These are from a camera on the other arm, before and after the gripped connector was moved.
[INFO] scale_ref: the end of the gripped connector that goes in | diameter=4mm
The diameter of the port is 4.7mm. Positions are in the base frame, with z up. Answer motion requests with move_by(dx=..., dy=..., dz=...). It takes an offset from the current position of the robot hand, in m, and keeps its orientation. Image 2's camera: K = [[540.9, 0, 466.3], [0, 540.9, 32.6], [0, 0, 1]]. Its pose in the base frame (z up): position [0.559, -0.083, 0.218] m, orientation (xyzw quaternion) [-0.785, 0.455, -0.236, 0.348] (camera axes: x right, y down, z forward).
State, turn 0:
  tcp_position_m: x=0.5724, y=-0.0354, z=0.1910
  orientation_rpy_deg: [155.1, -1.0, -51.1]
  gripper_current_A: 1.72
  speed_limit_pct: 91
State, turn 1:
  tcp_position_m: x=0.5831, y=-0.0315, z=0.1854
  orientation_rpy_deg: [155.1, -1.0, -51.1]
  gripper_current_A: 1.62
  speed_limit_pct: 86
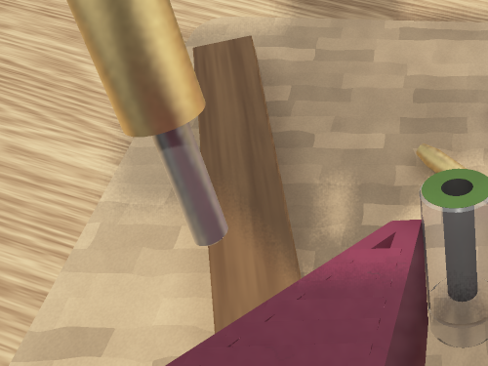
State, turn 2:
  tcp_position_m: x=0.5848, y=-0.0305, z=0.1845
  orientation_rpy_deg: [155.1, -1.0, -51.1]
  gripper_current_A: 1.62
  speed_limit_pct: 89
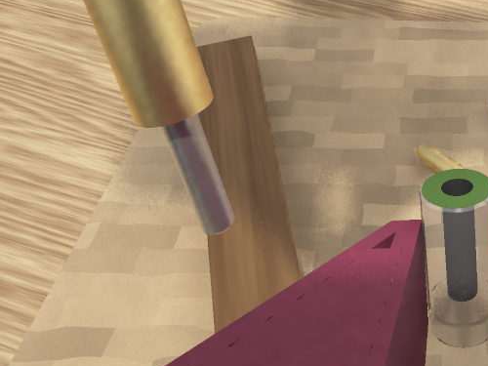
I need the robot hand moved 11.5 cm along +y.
move_by(dx=0.0000, dy=0.1150, dz=0.0000)
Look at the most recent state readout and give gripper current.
1.62 A
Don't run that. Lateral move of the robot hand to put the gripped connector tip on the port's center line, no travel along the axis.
move_by(dx=0.0219, dy=-0.0230, dz=-0.0007)
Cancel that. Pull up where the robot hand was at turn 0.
x=0.5724, y=-0.0354, z=0.1910
